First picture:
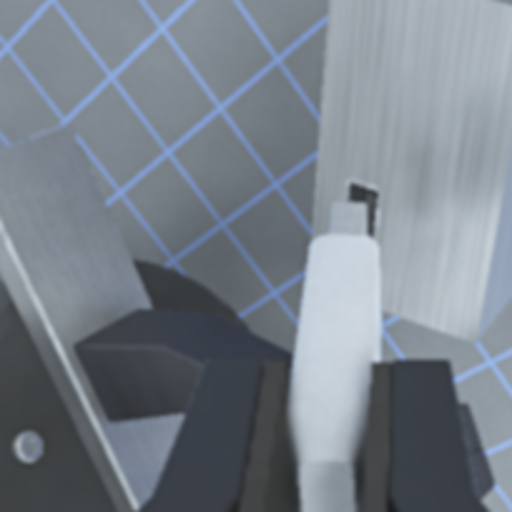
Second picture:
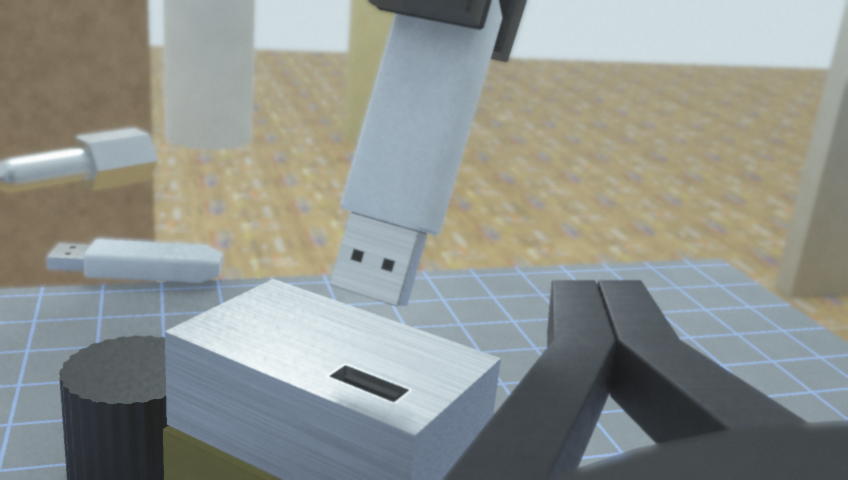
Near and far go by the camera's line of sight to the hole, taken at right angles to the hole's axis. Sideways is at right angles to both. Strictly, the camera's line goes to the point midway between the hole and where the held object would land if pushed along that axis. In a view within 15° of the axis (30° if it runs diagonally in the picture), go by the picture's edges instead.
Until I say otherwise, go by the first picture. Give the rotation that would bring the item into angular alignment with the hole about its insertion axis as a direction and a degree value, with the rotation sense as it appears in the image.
clockwise 7 deg

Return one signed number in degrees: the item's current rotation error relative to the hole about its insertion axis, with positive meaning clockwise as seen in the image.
-7

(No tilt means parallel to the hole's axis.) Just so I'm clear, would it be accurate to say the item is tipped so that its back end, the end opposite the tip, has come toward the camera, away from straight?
Yes

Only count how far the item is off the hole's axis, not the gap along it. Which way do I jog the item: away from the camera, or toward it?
away

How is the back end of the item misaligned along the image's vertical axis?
Tilted down

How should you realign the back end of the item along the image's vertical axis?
Tilt it up

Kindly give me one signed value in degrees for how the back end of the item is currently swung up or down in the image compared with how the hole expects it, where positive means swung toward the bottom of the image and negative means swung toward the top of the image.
+19°
